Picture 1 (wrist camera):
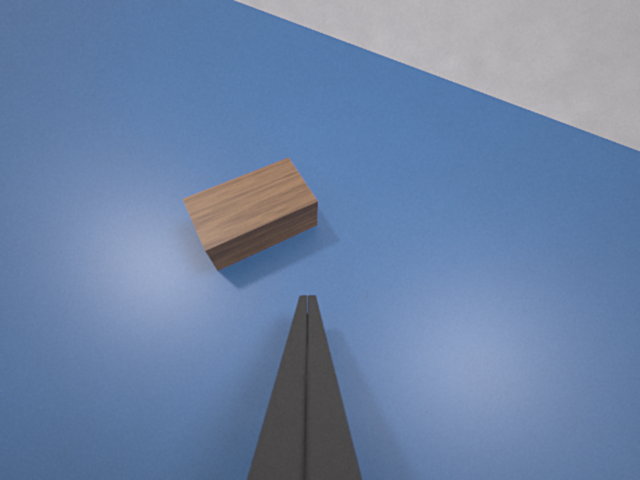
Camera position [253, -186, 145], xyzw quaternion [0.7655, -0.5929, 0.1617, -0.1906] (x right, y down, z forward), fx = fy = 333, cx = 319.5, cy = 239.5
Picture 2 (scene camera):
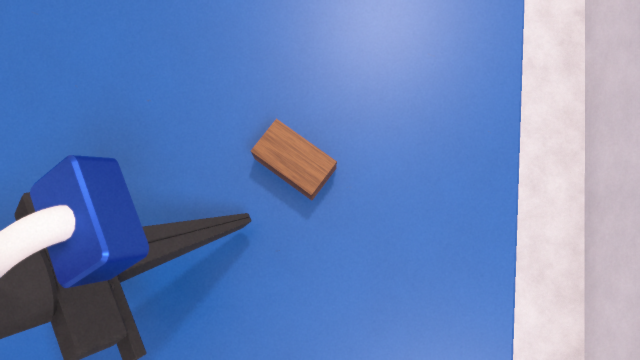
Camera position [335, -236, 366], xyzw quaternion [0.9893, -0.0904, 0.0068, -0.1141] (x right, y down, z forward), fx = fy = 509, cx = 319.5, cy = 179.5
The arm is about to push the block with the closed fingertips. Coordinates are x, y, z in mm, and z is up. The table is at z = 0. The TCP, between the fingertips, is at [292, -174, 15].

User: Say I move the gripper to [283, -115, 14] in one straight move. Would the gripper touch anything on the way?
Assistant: No.
